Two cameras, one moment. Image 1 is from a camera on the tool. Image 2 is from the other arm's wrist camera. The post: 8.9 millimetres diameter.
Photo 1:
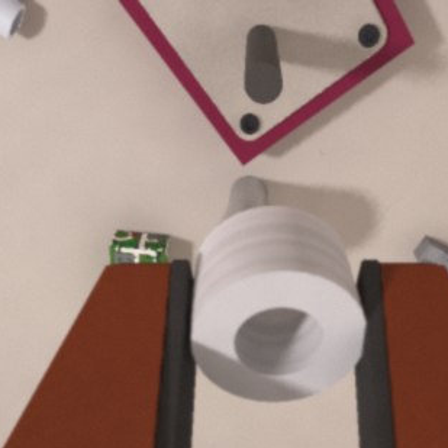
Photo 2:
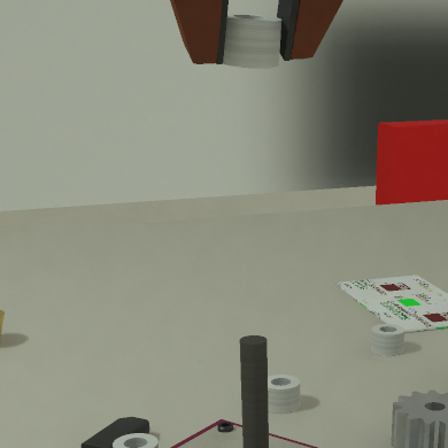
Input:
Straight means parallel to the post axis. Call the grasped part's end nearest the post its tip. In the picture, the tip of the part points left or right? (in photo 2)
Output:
left
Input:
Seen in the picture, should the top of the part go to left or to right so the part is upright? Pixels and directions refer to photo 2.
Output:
left
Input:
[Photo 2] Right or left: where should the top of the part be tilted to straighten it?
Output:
left
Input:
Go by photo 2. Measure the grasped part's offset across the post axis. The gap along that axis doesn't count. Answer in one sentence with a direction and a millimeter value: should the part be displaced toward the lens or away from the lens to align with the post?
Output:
It should be displaced 1 mm away from the lens.
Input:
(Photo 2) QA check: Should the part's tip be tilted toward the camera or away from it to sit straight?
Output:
The tip should be tilted 5° toward the camera.
